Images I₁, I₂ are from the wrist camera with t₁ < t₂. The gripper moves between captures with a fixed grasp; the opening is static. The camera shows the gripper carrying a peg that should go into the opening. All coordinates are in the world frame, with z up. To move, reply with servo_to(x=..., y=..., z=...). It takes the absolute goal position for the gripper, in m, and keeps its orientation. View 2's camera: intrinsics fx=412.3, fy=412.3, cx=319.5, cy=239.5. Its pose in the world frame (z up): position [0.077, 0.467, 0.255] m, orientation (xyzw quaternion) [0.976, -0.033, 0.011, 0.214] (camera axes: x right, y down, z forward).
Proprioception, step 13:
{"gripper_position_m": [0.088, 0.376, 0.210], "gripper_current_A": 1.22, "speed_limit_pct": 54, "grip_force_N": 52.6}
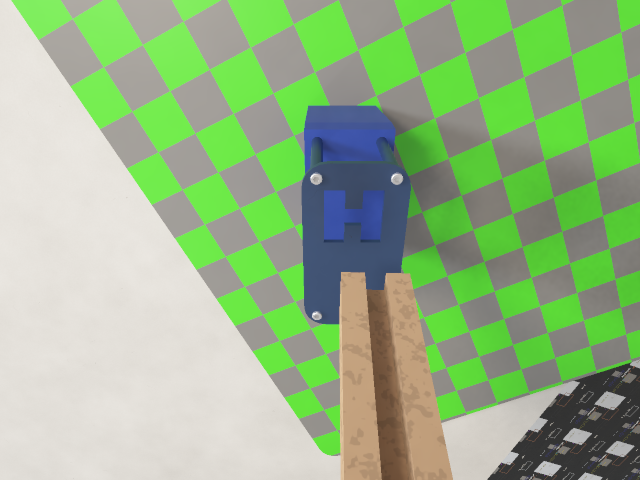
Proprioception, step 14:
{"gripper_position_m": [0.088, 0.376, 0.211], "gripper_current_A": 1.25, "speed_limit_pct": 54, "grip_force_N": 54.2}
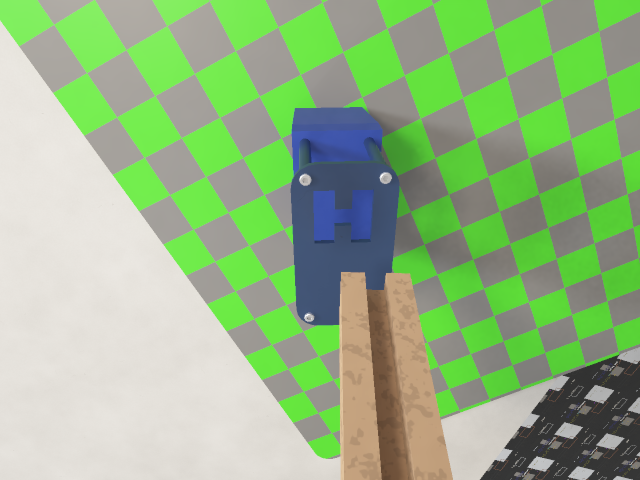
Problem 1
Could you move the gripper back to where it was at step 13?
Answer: servo_to(x=0.088, y=0.376, z=0.210)
